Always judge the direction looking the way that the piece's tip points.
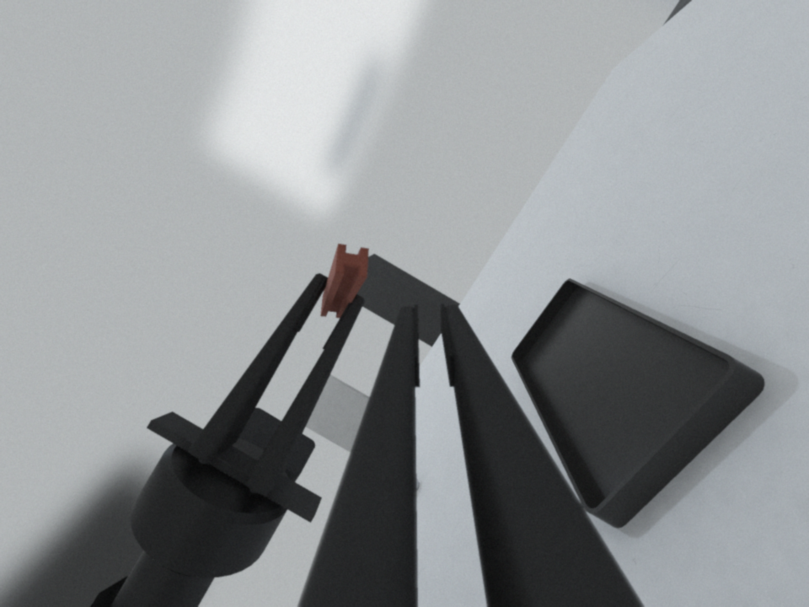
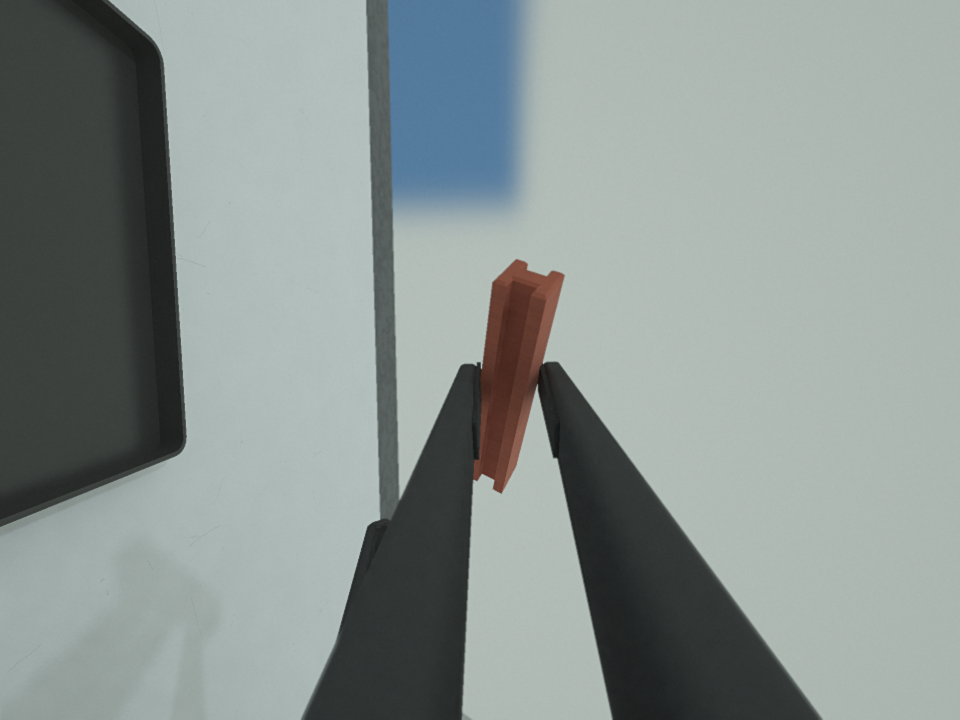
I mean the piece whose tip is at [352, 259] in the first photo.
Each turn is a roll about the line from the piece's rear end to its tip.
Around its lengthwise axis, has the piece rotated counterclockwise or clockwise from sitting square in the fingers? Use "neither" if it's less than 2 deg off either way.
Clockwise
